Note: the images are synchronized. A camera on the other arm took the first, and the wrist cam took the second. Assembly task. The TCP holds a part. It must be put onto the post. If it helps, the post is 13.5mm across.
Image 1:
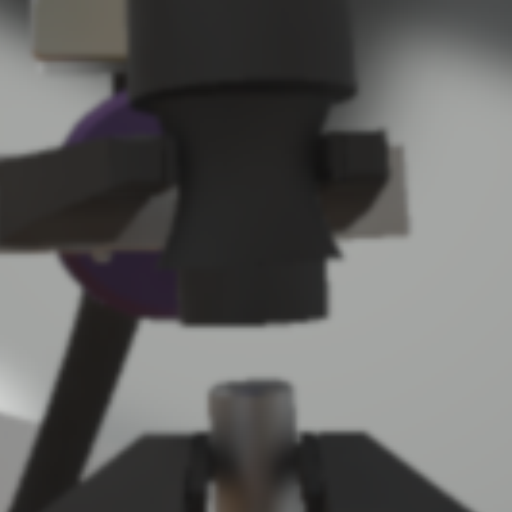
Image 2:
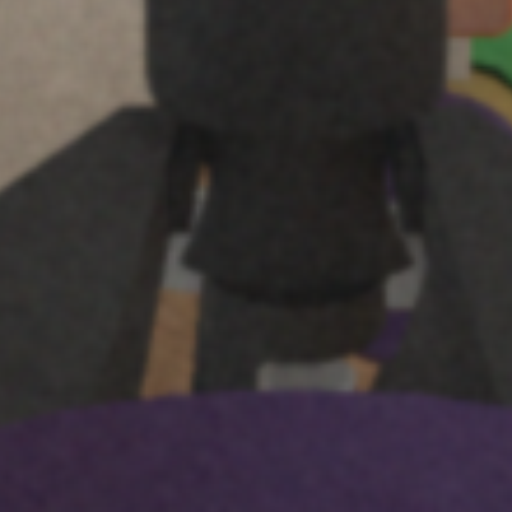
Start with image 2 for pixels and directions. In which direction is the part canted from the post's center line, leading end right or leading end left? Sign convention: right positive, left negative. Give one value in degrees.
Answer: 0
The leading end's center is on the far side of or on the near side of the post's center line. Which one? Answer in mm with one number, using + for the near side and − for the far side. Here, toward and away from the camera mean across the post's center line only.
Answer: 1.0
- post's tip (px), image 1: (250, 384)
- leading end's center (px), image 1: (254, 321)
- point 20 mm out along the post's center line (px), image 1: (243, 256)
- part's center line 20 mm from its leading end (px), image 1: (247, 194)
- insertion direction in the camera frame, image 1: [0.05, 0.98, -0.18]
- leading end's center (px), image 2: (296, 318)
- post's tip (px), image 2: (307, 372)
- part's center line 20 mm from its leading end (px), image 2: (296, 187)
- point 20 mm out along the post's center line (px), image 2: (307, 249)
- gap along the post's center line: 9.7 mm
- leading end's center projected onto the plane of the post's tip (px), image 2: (296, 376)
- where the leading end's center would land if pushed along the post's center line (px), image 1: (258, 383)
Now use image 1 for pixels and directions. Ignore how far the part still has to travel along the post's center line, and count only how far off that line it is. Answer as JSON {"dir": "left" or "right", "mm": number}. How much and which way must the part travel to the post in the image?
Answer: {"dir": "left", "mm": 1.2}
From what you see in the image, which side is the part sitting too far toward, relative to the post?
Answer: The right
